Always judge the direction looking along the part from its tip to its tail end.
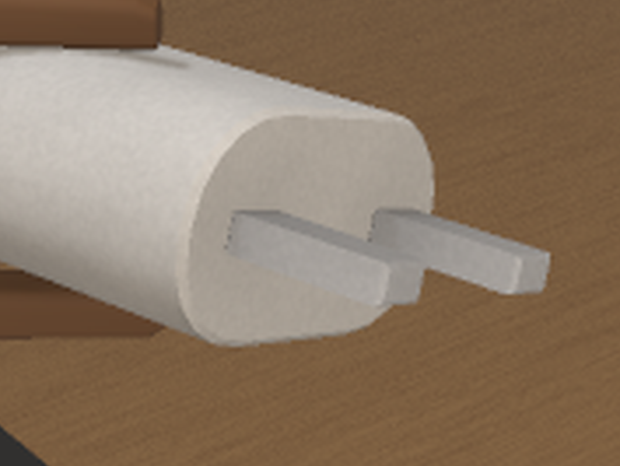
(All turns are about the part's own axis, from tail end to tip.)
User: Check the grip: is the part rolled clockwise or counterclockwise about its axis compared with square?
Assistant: Clockwise
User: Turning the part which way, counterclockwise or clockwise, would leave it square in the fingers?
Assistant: Counterclockwise
